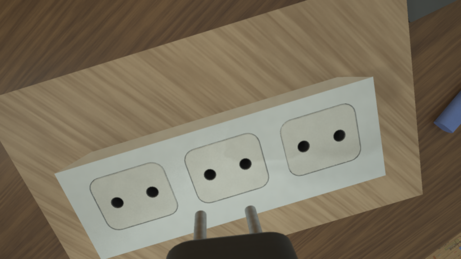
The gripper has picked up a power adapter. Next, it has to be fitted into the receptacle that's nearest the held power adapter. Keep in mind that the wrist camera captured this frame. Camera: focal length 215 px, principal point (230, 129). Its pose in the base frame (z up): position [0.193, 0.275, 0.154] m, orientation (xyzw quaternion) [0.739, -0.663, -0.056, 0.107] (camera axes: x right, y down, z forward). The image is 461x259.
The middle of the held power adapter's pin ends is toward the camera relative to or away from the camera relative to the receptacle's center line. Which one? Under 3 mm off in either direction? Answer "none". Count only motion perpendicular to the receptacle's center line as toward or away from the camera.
away
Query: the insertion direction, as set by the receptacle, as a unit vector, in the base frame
[0.00, 0.00, -1.00]
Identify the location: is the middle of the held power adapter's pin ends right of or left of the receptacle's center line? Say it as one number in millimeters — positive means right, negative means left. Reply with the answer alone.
-2.5
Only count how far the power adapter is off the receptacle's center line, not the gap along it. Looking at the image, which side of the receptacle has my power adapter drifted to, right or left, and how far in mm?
Left, 2.5 mm
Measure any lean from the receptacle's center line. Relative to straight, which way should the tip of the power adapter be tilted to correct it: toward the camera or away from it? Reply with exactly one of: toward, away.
away
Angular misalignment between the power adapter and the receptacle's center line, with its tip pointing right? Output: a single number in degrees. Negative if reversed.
-2
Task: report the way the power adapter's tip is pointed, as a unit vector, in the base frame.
[0.15, 0.06, -0.99]
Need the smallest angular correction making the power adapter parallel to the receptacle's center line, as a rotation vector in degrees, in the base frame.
[-4, 9, 0]
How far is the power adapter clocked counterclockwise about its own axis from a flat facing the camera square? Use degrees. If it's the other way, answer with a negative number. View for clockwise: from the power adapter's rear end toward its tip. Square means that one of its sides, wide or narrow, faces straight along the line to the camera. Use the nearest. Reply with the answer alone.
-3
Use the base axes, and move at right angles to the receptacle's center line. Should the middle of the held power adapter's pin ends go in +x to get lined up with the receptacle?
yes
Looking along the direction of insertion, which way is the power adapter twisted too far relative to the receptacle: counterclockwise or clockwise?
clockwise
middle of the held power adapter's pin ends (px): (225, 211)
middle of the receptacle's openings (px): (227, 169)
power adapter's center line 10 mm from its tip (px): (227, 232)
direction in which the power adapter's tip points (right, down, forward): [-0.10, -0.38, 0.92]
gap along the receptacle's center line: 29.4 mm
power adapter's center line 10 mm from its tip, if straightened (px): (226, 229)
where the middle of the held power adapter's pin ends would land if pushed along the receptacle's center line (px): (223, 177)
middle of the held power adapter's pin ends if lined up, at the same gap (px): (231, 201)
